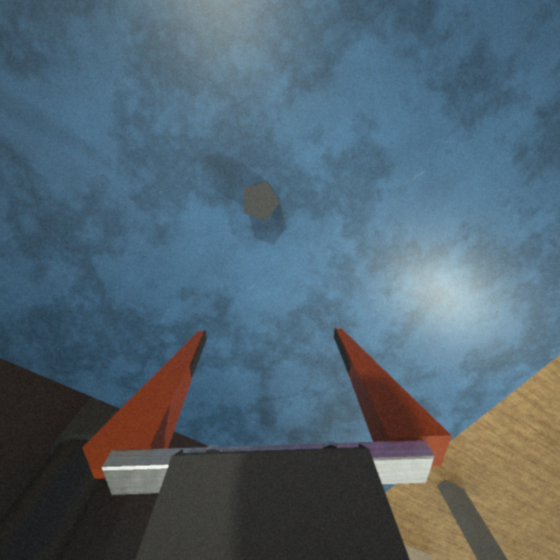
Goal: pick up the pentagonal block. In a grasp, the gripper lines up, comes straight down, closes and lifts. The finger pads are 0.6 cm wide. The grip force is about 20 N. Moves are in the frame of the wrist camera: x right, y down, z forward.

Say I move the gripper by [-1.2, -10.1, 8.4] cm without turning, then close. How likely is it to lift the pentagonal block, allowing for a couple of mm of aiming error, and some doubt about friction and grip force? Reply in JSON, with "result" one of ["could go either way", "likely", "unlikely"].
{"result": "could go either way"}

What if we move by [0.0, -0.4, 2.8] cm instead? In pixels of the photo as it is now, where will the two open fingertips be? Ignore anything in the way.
[217, 320] and [325, 319]

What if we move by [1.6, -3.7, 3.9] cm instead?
[242, 272] and [344, 271]

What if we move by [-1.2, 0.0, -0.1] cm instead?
[185, 335] and [314, 333]
